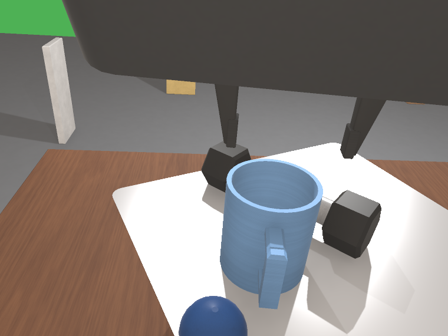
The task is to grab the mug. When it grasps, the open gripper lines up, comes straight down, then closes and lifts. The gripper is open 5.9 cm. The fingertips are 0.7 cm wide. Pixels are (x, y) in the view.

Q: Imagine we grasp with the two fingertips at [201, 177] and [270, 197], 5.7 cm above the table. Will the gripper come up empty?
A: No.
